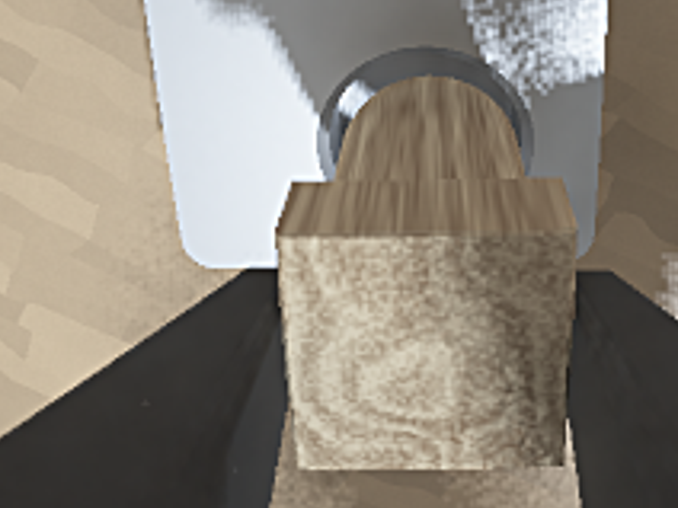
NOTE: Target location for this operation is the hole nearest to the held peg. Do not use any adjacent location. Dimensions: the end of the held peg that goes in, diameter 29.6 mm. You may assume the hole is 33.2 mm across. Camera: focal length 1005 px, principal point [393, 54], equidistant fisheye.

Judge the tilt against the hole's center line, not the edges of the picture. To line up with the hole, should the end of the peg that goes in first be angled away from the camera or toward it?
toward

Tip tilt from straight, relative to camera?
8.1° away from the camera.

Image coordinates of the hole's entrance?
[425, 147]

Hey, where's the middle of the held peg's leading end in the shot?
[430, 157]

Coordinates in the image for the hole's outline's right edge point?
[522, 147]

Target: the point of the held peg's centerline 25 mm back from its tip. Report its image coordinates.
[429, 218]

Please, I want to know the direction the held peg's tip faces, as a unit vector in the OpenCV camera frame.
[0.04, -0.26, 0.96]

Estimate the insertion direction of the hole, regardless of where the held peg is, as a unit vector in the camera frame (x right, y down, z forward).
[0.03, -0.39, 0.92]

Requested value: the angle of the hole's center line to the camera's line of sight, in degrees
28.5

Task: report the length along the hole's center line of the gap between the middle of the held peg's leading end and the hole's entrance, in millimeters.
2.9

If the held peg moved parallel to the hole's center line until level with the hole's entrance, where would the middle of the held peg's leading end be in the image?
[430, 148]
